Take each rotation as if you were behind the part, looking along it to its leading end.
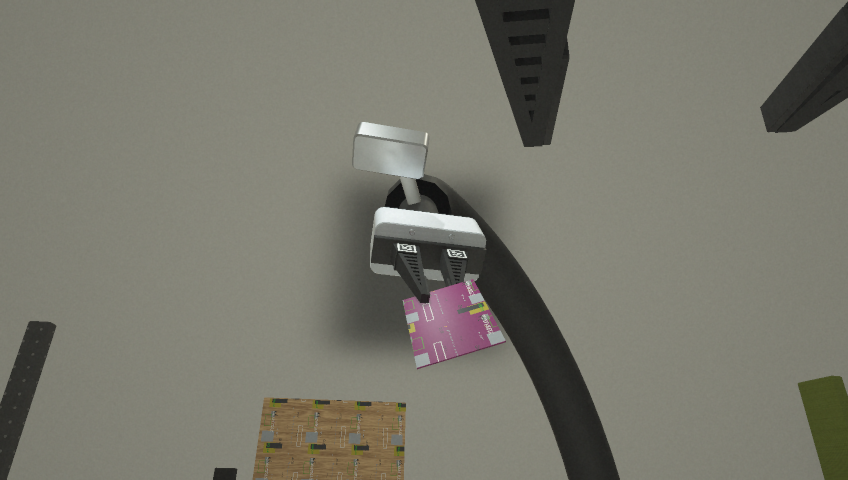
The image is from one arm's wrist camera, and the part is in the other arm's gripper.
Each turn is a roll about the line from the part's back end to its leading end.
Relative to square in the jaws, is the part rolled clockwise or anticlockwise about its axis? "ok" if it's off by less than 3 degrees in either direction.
Clockwise
